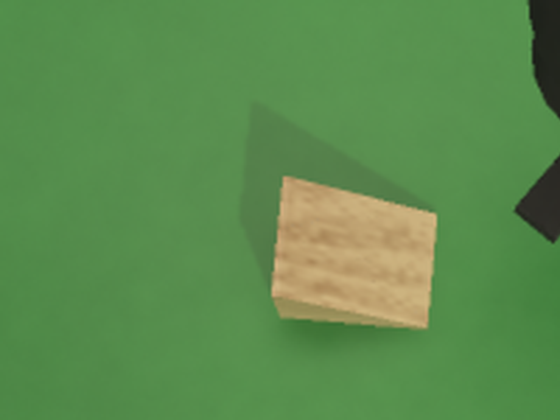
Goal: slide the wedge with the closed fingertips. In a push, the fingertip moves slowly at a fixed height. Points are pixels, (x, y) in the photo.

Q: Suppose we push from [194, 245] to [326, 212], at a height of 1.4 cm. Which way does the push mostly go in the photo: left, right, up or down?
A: right

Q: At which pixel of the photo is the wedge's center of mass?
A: [337, 257]

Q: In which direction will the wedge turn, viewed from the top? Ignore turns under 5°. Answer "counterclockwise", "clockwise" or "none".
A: clockwise
